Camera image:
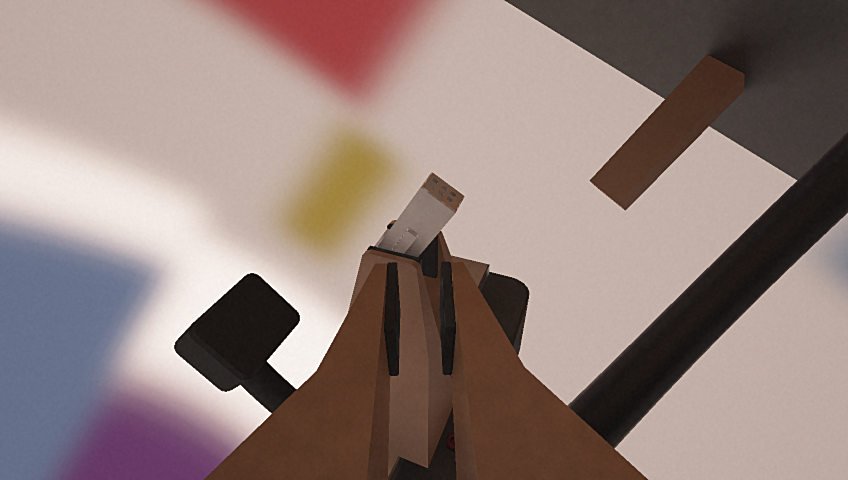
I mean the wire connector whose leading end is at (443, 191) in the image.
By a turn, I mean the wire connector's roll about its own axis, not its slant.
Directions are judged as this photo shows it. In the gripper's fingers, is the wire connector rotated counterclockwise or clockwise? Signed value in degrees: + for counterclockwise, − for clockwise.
+2.7
